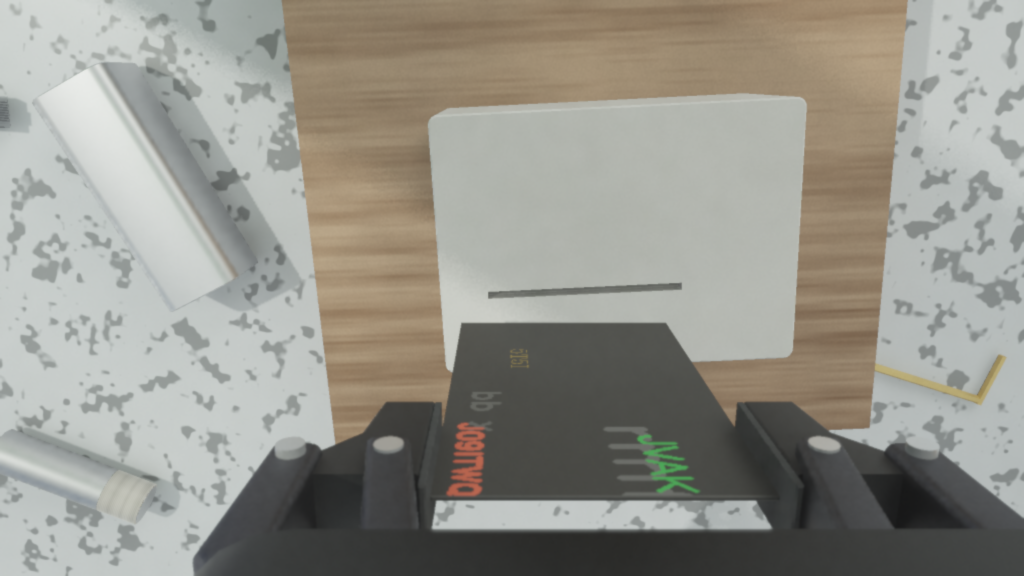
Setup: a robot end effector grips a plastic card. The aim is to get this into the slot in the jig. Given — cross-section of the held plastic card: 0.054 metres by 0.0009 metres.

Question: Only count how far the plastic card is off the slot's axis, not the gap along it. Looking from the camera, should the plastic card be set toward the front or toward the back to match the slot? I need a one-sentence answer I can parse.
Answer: It should be set toward the front.
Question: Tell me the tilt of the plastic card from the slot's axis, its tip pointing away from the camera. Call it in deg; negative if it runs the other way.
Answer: 0
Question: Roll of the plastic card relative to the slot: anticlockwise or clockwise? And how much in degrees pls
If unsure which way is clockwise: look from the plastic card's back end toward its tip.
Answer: clockwise, 3 degrees
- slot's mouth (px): [584, 290]
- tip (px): [563, 324]
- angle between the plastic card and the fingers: 0 degrees
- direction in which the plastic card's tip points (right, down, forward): [0.00, -0.27, 0.96]
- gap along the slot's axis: 17.5 mm
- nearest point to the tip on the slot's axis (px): [591, 308]
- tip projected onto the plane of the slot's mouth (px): [558, 304]
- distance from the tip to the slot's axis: 8.4 mm
